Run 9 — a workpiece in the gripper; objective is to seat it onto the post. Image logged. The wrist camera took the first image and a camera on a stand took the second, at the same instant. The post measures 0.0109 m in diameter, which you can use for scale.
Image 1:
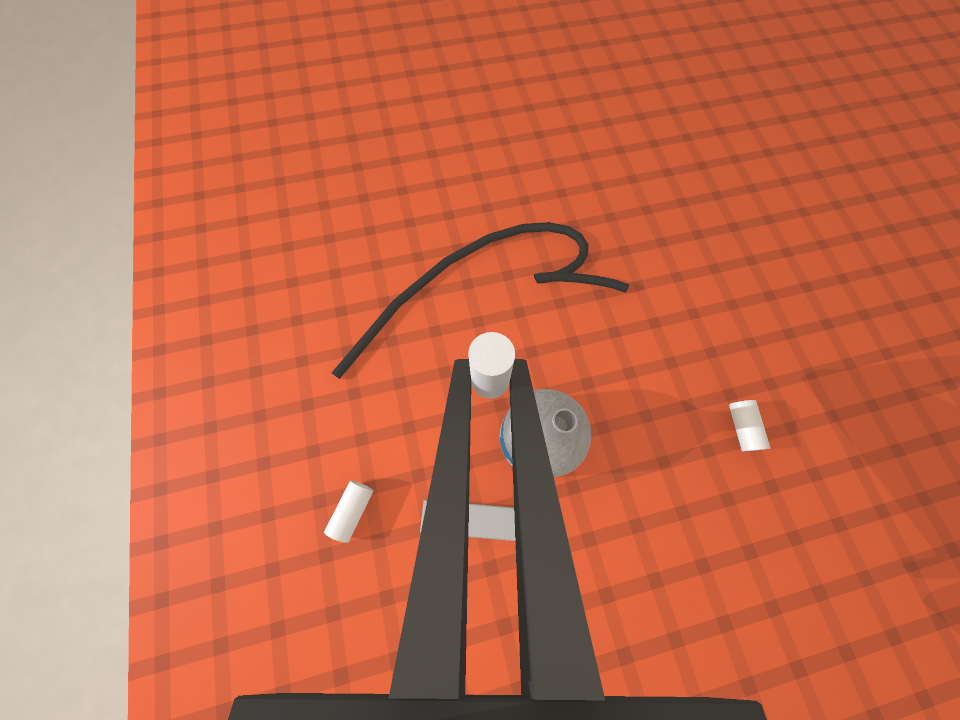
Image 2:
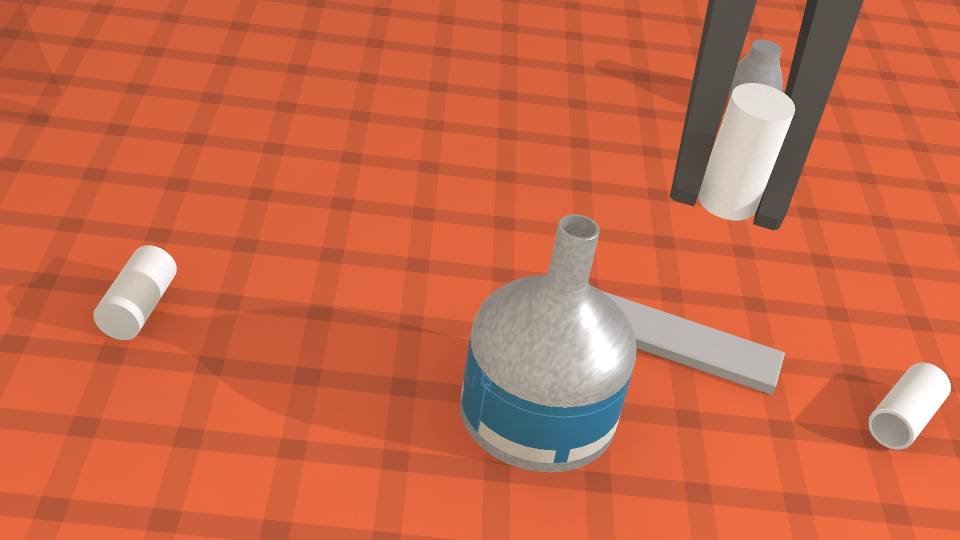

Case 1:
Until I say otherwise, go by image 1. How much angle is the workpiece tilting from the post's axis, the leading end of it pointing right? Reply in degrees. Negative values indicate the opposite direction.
+2
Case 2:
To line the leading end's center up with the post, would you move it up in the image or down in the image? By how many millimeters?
Down, 11 mm
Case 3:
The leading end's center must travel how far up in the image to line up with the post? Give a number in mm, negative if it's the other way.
-11
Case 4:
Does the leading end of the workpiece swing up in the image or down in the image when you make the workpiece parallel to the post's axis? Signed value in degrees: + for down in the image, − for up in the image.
-2
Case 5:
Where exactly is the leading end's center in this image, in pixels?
(490, 380)
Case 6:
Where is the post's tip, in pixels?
(565, 420)
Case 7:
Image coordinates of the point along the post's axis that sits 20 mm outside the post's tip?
(577, 412)
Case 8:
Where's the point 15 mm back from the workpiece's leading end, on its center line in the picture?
(491, 367)
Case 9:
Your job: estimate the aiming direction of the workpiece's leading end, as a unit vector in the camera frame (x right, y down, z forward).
[0.01, 0.34, 0.94]
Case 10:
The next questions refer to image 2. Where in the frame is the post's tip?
(579, 226)
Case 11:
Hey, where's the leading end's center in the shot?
(726, 201)
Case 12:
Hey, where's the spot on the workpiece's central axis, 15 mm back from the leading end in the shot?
(745, 150)
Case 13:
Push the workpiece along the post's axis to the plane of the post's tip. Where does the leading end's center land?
(700, 286)
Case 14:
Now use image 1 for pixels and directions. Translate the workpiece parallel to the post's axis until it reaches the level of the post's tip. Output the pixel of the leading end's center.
(487, 395)
